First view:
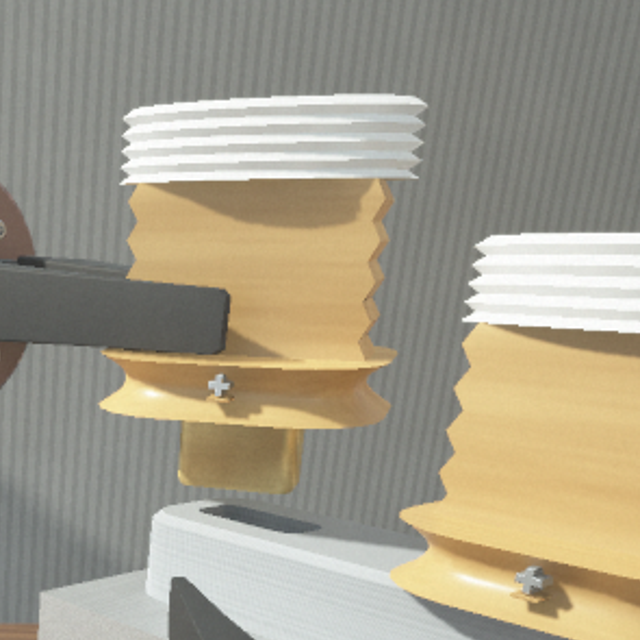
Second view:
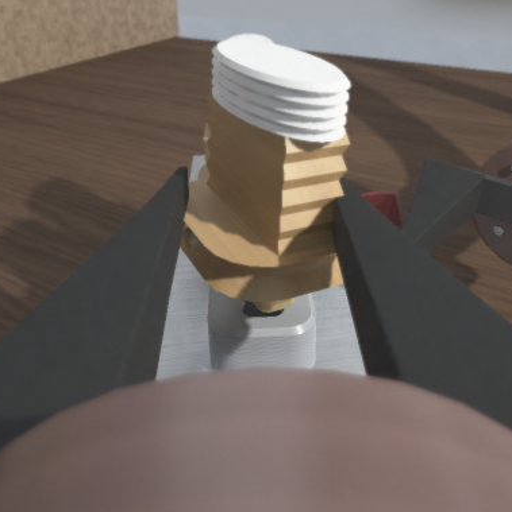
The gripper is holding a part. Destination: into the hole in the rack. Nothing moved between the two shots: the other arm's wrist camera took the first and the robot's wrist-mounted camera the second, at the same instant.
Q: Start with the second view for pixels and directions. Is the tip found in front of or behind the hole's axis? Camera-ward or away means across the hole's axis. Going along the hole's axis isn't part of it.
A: in front
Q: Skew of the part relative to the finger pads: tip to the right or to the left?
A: left
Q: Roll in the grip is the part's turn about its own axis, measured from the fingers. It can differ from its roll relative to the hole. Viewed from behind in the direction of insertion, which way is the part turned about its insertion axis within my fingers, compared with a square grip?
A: Anticlockwise
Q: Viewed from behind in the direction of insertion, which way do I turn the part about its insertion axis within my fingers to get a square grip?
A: Clockwise
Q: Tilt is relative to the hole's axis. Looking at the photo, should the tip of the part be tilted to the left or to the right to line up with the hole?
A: To the right.
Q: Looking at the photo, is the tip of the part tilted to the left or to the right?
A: To the left.
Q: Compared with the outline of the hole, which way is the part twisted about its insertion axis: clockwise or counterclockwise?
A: It's twisted counterclockwise.
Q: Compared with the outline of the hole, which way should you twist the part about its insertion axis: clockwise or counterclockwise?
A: Twist it clockwise.
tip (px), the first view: x=237, y=483
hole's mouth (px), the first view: x=258, y=518
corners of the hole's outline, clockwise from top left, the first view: x=191, y=510, x=229, y=503, x=329, y=527, x=291, y=535
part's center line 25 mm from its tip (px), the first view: x=247, y=363
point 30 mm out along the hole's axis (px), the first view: x=276, y=372
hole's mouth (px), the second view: x=262, y=292
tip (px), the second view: x=261, y=288
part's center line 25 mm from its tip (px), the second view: x=265, y=218
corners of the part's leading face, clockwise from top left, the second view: x=229, y=273, x=260, y=266, x=296, y=304, x=262, y=314
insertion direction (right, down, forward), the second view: [0.01, 0.91, 0.42]
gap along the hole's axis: 6.2 mm
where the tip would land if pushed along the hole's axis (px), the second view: x=261, y=304
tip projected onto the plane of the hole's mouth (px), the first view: x=234, y=512
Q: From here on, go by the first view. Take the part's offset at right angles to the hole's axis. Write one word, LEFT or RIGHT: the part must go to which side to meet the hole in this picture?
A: RIGHT
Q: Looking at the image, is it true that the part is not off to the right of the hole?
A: Yes
